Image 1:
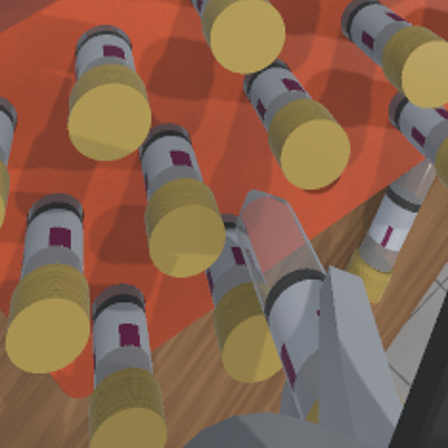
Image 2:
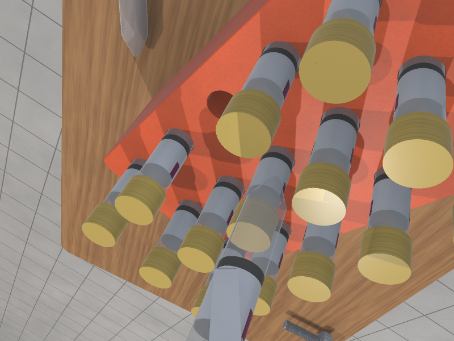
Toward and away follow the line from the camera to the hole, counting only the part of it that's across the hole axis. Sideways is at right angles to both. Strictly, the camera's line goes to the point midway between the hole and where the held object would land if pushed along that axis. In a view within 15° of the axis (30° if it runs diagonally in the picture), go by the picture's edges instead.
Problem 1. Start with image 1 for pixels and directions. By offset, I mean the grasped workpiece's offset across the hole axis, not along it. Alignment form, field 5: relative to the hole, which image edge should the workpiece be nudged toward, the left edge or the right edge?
Right edge
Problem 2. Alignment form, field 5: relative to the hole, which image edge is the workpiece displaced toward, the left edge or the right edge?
Left edge
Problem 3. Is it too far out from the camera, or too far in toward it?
Too far in toward the camera, 22.8 mm.
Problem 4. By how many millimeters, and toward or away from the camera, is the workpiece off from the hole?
22.8 mm toward the camera.
